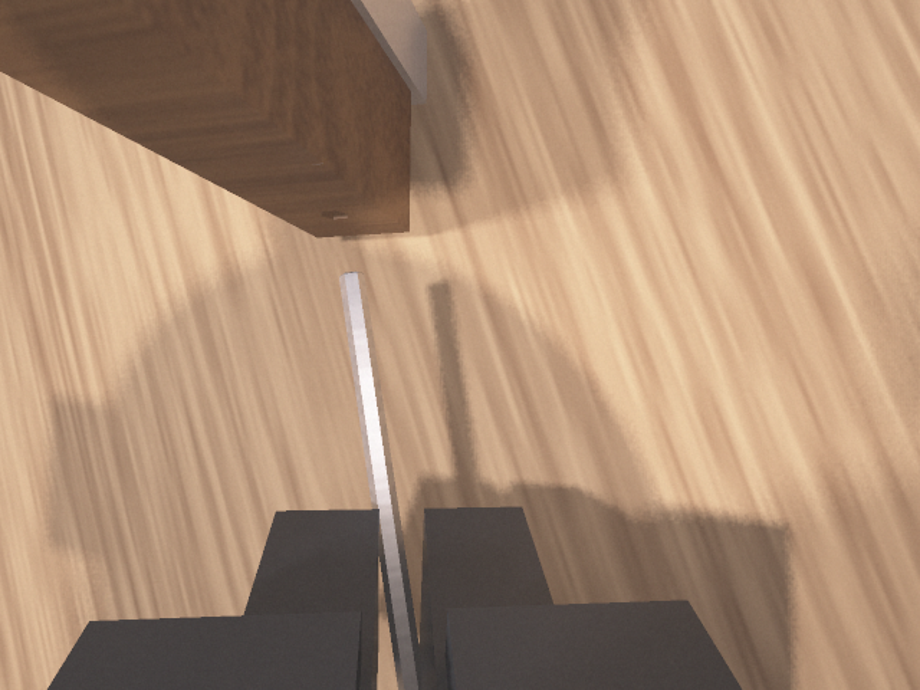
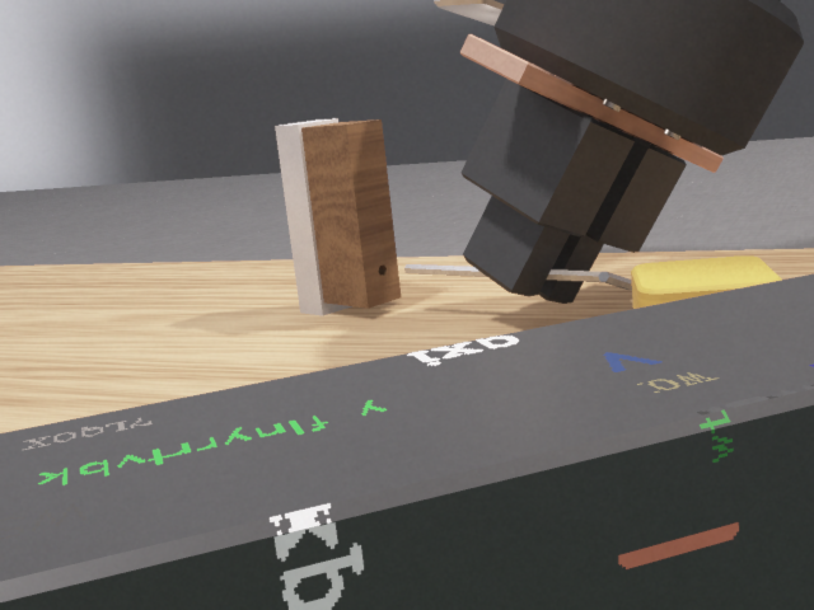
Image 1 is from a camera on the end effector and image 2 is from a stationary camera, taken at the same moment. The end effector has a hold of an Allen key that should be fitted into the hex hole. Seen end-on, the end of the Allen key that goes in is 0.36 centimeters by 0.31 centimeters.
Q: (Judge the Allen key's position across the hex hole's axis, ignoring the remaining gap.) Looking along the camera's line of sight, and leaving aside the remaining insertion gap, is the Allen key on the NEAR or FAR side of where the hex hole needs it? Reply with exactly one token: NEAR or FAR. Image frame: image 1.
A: NEAR
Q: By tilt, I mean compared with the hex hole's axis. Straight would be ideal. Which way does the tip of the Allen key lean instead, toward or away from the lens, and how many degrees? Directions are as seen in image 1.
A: Away from the lens, 3°
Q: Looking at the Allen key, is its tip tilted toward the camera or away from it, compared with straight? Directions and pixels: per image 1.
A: away
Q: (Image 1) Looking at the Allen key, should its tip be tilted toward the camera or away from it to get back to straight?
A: toward
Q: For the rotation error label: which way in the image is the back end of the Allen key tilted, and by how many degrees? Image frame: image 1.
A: Right, 9°
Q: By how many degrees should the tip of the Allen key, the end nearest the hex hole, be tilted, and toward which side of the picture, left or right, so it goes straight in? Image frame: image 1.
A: 9° to the right
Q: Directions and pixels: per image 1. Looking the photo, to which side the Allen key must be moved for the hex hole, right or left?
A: Left
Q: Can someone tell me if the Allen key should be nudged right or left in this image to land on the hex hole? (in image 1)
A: It should be nudged left.
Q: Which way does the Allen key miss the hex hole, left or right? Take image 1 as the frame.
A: right
